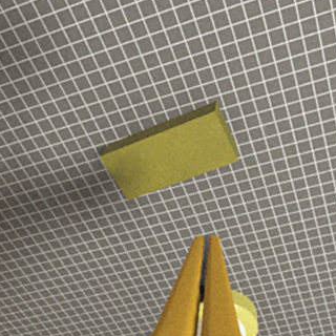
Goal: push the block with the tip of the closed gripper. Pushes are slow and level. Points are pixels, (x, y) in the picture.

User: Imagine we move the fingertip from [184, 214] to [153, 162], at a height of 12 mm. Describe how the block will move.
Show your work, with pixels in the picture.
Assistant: In the picture, it goes mostly up.
The center of mass is at [171, 151].
The push's line passes left of the center of mass.
Pushing up, left of the center of mass, turns it clockwise.
Answer: It slides, and turns clockwise by about 25° (seen from above).
